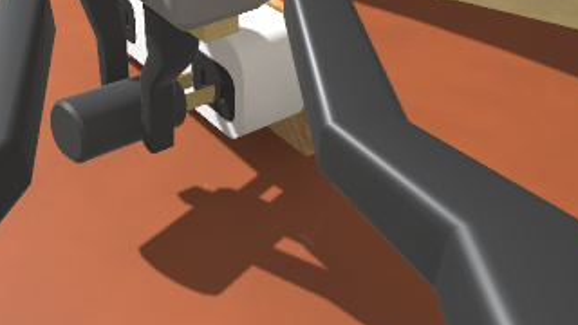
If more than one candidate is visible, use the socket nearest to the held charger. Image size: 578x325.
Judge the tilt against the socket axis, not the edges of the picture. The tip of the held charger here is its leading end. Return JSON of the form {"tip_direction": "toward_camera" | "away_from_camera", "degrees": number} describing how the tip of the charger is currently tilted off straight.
{"tip_direction": "away_from_camera", "degrees": 10}
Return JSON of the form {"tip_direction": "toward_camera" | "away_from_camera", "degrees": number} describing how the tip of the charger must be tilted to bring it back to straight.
{"tip_direction": "toward_camera", "degrees": 10}
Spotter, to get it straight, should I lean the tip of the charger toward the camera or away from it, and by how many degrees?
Toward the camera, 10°
